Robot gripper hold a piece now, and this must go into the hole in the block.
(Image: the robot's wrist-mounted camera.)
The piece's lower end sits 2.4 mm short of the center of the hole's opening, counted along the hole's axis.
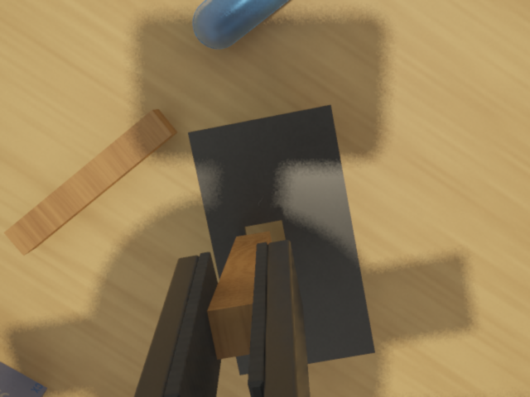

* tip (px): x=256, y=250
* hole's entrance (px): x=266, y=242
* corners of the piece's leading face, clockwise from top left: x=236, y=236, x=269, y=231, x=275, y=263, x=242, y=269
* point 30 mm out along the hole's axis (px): x=260, y=277
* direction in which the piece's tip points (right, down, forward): [0.03, -0.15, 0.99]
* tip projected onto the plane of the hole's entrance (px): x=256, y=247
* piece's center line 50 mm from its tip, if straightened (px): x=237, y=325
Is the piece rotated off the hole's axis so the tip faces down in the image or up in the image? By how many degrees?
0°
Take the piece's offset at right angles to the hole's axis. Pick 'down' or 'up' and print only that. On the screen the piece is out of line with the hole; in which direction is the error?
down
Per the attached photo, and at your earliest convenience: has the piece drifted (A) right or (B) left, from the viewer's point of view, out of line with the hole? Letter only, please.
B
